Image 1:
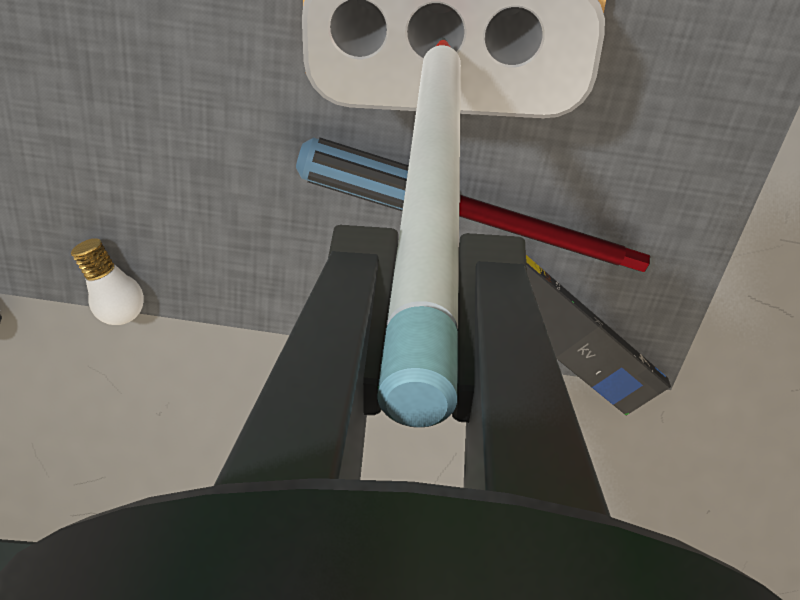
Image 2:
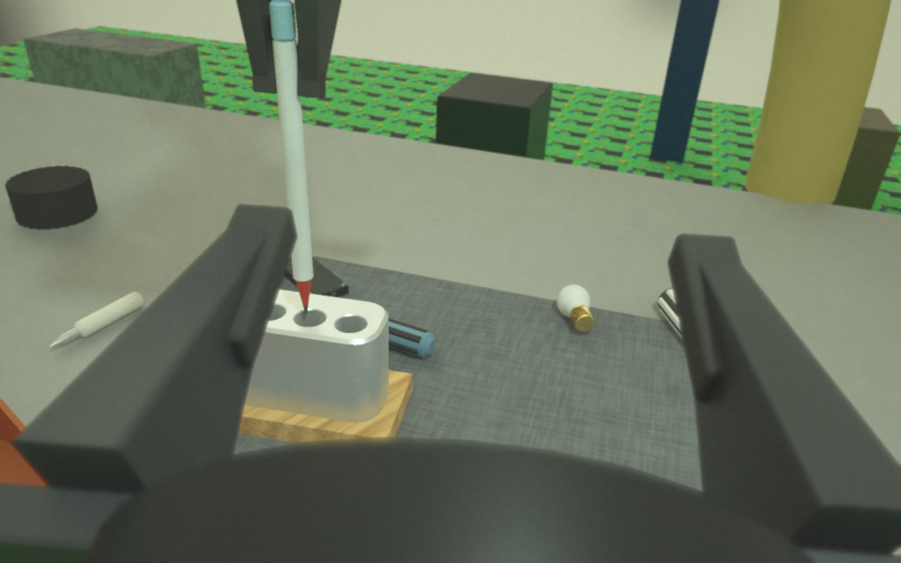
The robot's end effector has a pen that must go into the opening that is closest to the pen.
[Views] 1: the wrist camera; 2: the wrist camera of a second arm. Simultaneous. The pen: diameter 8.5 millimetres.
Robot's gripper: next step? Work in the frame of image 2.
It's lined up and straight, so push it straight in.

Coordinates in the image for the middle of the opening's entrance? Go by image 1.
[435, 33]

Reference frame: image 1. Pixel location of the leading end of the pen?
[443, 39]

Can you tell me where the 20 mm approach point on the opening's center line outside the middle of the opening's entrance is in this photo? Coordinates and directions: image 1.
[433, 59]

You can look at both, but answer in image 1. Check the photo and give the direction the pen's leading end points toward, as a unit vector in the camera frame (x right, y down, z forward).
[0.07, -0.57, 0.82]

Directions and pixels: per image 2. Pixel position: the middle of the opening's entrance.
[310, 317]

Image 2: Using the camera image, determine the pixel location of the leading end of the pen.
[306, 313]

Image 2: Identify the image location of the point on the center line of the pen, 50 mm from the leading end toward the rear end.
[298, 211]

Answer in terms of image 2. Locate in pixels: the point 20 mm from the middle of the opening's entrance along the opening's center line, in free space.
[307, 279]

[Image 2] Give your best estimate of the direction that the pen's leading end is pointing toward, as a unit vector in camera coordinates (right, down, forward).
[-0.05, 0.86, 0.51]

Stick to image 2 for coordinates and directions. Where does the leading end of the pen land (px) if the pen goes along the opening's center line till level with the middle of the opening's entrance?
[306, 315]

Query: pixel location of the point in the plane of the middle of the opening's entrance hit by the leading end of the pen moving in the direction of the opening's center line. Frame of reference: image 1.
[443, 37]

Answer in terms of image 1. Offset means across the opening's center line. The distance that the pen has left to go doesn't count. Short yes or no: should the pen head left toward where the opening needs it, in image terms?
Yes

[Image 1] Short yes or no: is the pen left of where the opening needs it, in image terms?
No
